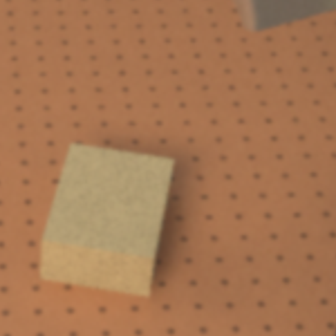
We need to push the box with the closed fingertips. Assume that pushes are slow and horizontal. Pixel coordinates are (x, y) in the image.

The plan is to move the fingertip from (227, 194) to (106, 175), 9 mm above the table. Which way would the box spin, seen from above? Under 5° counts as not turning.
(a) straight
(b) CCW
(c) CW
b
